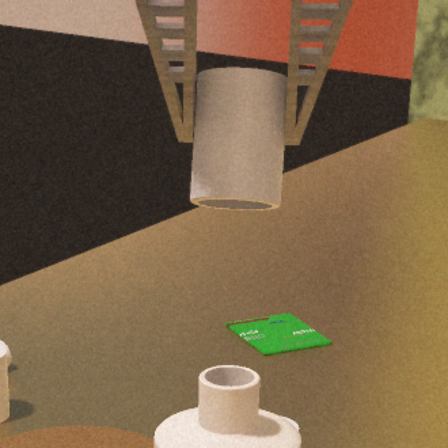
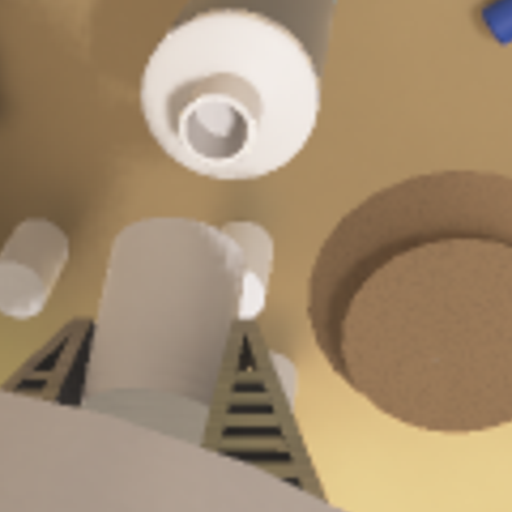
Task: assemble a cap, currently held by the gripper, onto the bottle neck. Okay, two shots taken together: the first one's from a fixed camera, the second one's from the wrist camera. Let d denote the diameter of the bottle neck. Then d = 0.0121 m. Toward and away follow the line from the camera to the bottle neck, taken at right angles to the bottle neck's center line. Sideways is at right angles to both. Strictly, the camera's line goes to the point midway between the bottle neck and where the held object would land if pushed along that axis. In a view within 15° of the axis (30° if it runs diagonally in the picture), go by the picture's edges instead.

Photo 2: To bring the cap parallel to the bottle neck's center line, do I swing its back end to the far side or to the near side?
Near side
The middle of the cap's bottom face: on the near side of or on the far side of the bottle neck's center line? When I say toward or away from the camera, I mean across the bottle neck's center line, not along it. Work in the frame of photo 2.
Far side
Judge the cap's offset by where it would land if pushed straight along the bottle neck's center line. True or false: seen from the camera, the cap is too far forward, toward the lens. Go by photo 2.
False
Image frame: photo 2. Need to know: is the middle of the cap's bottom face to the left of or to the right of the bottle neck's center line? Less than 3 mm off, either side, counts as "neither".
neither
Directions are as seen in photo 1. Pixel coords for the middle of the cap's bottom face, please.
(234, 204)
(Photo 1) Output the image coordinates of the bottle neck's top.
(229, 376)
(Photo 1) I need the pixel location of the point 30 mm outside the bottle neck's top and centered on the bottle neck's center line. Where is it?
(234, 229)
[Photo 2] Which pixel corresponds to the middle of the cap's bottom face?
(178, 257)
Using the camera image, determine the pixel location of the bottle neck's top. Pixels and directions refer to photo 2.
(216, 130)
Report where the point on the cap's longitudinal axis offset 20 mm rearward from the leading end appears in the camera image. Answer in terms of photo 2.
(156, 397)
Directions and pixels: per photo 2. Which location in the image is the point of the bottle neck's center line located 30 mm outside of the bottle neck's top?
(181, 222)
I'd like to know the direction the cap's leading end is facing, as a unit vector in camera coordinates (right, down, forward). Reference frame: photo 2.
[0.02, -0.85, 0.52]
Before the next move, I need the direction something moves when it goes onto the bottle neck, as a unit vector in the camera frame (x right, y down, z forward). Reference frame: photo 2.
[0.00, -0.58, 0.81]
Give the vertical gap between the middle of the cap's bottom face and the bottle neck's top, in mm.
34 mm
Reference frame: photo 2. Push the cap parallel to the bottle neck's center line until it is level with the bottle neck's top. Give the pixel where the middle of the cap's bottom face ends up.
(218, 147)
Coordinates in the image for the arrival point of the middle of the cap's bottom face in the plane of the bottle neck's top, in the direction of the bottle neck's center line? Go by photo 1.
(229, 371)
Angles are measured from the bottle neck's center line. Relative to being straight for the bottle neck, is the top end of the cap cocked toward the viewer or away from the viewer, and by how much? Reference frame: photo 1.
Away from the viewer, 22.9°
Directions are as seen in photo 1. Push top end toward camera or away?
toward
